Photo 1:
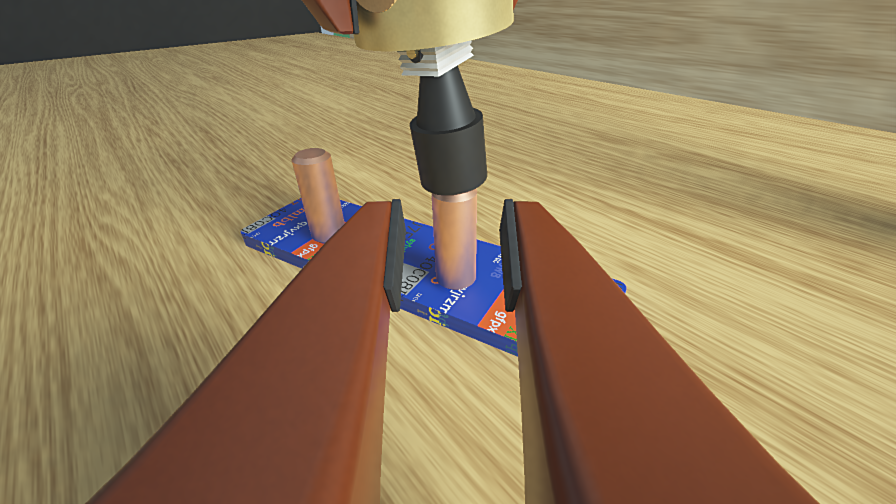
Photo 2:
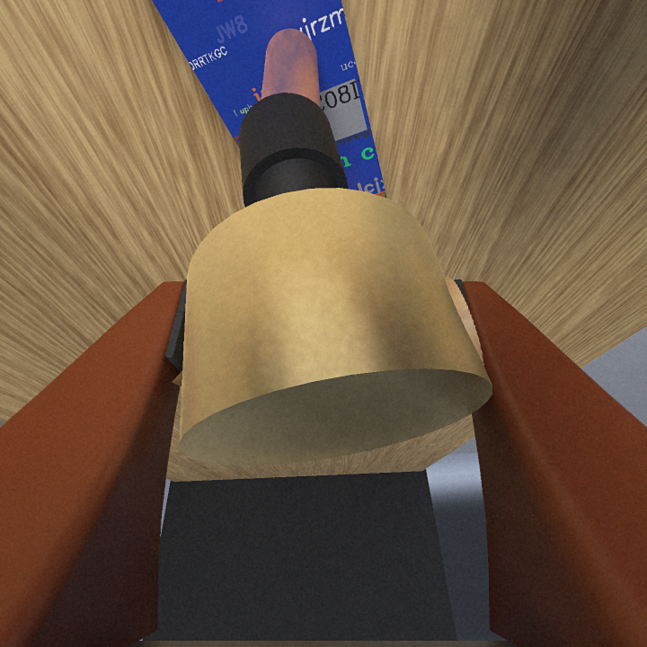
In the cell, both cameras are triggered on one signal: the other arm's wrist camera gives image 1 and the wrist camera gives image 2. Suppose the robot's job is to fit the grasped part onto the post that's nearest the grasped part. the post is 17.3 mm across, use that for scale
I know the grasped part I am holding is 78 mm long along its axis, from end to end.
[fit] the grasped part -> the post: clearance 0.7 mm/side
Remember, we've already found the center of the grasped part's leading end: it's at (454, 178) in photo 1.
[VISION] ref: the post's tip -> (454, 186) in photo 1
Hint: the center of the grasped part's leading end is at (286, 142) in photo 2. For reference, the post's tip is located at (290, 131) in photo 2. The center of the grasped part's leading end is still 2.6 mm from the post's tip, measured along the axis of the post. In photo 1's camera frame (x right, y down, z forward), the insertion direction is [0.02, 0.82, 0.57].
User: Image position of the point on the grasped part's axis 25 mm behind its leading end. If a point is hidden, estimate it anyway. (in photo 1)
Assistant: (444, 111)
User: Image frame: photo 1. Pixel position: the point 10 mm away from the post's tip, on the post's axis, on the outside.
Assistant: (453, 161)
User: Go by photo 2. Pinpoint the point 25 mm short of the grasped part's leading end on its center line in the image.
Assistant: (297, 204)
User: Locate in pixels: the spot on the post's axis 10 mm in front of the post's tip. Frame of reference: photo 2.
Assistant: (290, 153)
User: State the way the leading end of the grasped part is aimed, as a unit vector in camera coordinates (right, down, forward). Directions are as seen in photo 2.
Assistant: [-0.16, -0.85, 0.50]
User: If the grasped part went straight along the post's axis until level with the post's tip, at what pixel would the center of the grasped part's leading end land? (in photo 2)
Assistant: (286, 136)
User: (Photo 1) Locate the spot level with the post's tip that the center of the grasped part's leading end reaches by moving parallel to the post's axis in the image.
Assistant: (454, 184)
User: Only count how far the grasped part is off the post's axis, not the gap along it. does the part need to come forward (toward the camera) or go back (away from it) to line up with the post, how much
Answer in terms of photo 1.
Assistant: forward, 1.8 mm
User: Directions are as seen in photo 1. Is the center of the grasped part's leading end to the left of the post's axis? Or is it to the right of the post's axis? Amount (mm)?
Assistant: 0.0 mm
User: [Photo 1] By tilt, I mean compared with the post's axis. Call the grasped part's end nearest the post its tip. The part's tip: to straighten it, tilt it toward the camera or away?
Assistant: Toward, by 4°.
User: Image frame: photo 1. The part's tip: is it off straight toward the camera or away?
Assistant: Away, by 4°.
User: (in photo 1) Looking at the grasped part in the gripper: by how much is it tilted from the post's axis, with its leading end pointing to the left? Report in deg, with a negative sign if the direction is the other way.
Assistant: -6
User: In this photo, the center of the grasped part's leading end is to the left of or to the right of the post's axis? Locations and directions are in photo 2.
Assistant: left
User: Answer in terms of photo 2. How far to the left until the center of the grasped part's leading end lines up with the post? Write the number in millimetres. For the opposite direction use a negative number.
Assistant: -1.0
